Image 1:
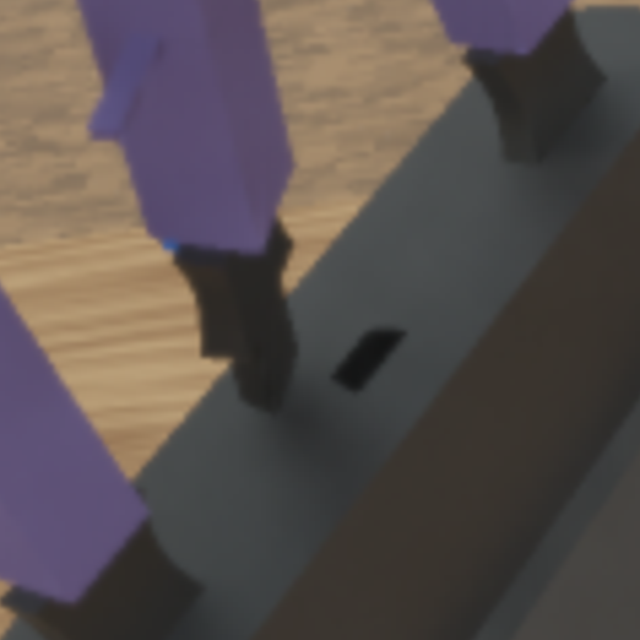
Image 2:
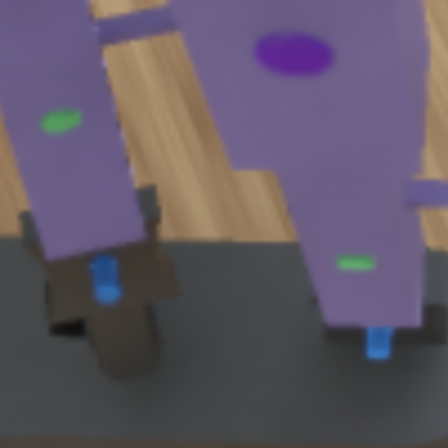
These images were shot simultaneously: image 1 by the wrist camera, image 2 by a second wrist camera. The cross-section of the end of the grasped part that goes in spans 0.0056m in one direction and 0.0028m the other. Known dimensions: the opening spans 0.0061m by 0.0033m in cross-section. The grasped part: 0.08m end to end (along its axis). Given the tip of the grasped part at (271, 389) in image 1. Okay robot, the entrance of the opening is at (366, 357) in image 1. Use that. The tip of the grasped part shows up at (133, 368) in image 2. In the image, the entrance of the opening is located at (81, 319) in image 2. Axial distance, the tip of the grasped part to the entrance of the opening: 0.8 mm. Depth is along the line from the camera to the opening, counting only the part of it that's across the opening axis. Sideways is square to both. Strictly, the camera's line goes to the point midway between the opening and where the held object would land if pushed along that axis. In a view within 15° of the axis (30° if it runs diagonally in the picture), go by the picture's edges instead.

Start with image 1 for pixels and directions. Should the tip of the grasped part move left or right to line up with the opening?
right
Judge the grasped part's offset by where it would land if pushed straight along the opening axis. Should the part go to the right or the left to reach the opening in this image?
The right
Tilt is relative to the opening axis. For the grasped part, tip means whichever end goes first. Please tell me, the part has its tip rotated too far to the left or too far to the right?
Too far to the left.
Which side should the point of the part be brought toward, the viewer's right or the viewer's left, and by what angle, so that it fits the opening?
The viewer's right, 9°
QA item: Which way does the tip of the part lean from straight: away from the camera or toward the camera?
The tip leans 14° away from the camera.
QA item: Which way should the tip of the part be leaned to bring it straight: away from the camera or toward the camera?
The tip should be leaned 14° toward the camera.
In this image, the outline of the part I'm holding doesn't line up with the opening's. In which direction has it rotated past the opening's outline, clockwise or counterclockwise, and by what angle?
Counterclockwise, 18°.
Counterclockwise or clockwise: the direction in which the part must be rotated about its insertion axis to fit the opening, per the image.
clockwise
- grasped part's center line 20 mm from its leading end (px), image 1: (221, 196)
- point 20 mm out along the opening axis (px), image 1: (252, 139)
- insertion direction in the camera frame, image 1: [0.26, 0.71, 0.65]
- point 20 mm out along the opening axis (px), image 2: (18, 225)
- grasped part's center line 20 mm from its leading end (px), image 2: (89, 209)
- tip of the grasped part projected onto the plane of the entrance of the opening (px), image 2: (135, 371)
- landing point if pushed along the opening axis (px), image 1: (276, 397)
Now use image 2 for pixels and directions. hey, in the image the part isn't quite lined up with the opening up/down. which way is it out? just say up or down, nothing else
down
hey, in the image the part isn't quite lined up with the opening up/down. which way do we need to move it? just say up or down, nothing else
up
